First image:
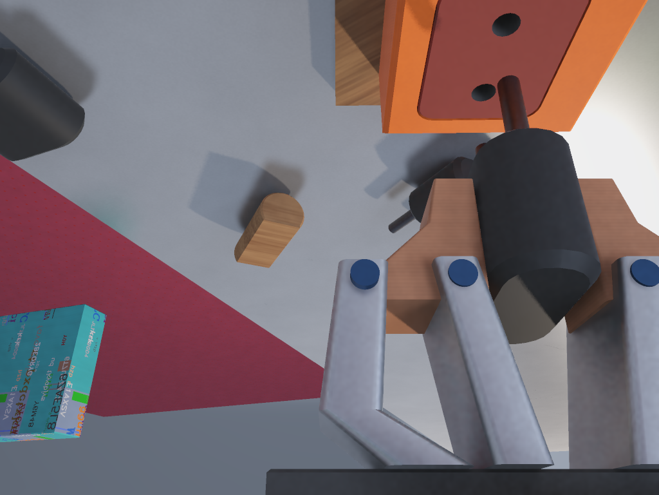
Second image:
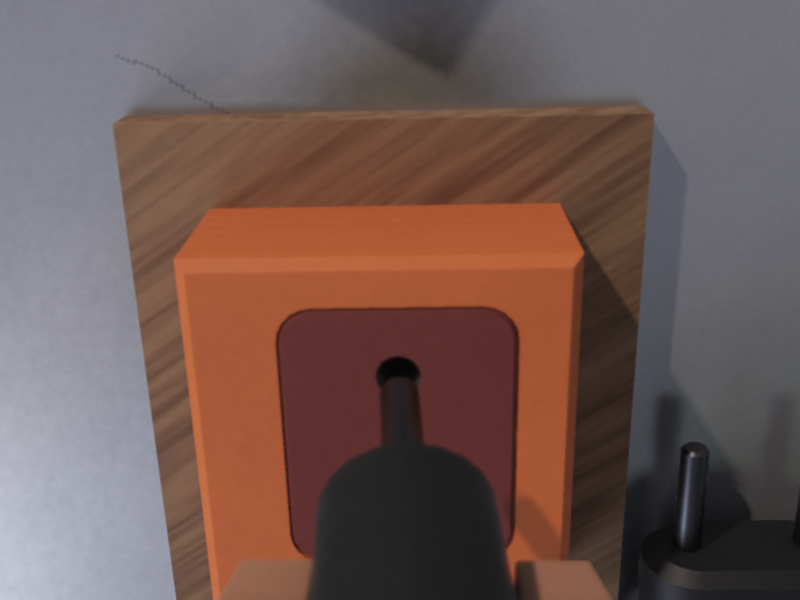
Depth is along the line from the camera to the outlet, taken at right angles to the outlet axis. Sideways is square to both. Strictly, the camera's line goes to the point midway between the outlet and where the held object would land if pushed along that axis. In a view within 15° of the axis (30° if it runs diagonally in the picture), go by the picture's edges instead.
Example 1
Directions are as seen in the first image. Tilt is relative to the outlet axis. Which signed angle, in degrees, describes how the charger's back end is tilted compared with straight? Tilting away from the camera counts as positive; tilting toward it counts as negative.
-5°
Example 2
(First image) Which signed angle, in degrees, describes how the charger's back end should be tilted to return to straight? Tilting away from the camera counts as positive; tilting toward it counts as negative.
+5°
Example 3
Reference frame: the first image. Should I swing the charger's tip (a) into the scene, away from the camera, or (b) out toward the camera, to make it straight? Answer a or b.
b
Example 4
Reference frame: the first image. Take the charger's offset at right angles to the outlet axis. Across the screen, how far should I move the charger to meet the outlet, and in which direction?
2 mm to the right
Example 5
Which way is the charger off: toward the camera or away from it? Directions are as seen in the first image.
Away from the camera, 4 mm.
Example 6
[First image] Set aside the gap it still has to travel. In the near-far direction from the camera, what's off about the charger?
It's too far from the camera.
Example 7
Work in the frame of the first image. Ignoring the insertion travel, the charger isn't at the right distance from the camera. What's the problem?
It's too far from the camera.
